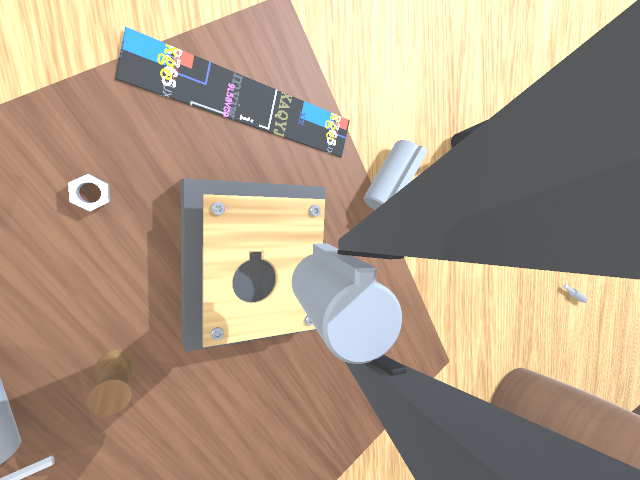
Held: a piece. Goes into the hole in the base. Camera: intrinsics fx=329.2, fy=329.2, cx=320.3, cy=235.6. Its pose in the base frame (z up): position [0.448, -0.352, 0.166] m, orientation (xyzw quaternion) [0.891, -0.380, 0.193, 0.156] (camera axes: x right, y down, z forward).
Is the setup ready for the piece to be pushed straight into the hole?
No. Swing the piece's back end 13 deg to the right, pivoting on its tip. Shift the piece 10.8 mm to the left and 9.6 mm toward the bottom of the picture. Then guide it straight in.
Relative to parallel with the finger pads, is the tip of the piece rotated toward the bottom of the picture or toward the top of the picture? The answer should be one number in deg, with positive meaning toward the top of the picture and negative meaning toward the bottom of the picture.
+7
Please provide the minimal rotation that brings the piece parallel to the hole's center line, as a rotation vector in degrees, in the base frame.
[10, 8, 0]
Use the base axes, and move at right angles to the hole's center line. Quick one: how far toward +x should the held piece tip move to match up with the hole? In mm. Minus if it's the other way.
-14.4
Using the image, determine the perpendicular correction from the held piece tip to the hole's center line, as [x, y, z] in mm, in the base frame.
[-14.4, 0.6, 0.0]
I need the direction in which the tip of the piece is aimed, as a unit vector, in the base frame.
[0.14, -0.17, -0.98]
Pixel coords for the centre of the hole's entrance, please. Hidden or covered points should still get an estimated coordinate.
(255, 281)
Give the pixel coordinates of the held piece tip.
(319, 280)
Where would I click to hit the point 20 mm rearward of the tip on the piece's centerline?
(336, 297)
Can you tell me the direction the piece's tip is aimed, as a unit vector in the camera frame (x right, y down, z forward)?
[-0.26, -0.12, 0.96]
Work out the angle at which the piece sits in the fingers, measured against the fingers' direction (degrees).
12
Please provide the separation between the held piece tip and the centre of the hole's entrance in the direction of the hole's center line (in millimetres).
40.3
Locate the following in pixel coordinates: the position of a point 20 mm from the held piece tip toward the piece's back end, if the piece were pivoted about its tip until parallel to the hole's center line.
(350, 297)
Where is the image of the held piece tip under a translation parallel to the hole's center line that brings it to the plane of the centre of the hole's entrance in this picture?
(278, 258)
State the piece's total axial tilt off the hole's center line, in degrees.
13
